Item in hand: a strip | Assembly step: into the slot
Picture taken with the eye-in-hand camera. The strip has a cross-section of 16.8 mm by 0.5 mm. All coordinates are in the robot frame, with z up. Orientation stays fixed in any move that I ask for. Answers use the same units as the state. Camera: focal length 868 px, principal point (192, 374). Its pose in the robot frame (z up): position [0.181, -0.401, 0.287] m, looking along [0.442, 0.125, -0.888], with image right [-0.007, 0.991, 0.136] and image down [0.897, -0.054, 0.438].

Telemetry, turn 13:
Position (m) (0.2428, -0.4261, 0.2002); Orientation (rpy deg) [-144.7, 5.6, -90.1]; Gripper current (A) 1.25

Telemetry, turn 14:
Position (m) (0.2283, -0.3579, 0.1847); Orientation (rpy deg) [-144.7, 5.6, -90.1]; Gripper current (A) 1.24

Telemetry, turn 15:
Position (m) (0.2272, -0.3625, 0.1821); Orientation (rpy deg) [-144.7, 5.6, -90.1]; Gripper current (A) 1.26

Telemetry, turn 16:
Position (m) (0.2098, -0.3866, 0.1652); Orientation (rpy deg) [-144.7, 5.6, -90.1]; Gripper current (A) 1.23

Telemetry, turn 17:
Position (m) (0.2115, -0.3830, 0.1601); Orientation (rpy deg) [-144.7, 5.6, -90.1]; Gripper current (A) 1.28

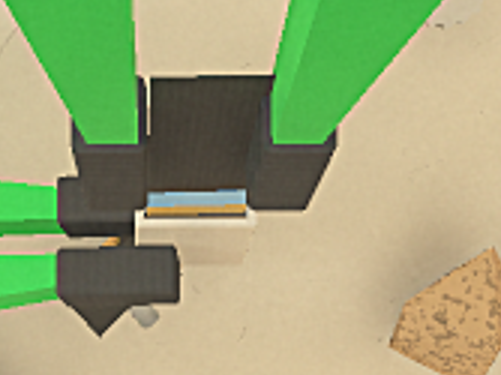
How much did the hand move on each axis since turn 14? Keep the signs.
(-0.0168, -0.0251, -0.0246)
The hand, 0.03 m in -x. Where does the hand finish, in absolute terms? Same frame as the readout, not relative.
(0.1815, -0.3830, 0.1601)
